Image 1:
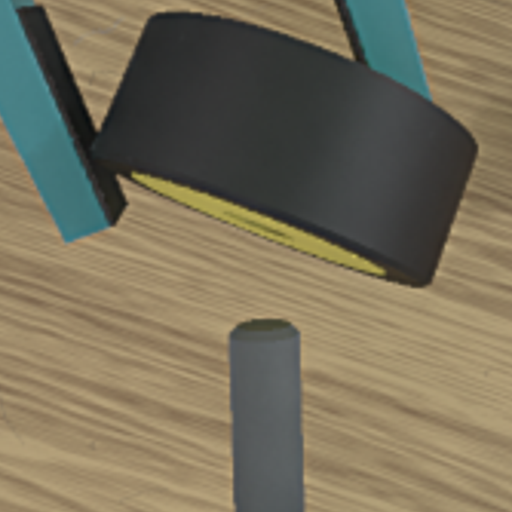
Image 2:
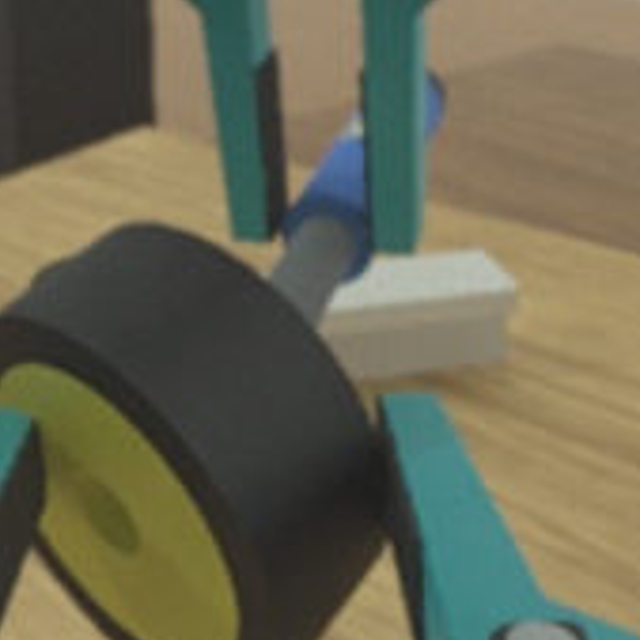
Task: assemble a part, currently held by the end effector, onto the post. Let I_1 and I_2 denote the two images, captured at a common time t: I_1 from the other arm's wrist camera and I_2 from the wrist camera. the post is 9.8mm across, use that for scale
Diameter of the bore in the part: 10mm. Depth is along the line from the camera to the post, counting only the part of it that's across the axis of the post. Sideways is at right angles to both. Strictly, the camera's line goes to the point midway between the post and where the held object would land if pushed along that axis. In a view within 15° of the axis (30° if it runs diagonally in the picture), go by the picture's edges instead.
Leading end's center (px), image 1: (259, 226)
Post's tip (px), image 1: (263, 324)
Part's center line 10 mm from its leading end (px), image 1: (286, 157)
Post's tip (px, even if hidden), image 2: (261, 353)
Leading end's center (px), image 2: (225, 397)
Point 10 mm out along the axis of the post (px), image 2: (236, 396)
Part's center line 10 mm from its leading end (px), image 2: (166, 455)
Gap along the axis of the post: 13.8 mm
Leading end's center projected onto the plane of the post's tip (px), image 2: (261, 337)
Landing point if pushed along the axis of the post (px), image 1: (262, 328)
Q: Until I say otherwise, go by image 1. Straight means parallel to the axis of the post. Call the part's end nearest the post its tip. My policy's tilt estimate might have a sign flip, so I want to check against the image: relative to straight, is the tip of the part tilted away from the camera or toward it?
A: The tip is tilted toward the camera.
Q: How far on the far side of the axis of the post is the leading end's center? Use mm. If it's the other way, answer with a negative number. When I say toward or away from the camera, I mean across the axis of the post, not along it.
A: -2.2
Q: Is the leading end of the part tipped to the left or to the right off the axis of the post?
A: Left
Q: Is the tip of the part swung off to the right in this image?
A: No.
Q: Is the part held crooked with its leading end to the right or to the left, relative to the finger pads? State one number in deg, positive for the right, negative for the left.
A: -40.3
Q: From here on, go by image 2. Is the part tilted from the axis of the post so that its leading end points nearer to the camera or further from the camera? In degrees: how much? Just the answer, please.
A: 22.2° nearer
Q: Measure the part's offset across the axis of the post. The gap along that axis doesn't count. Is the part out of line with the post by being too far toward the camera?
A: Yes
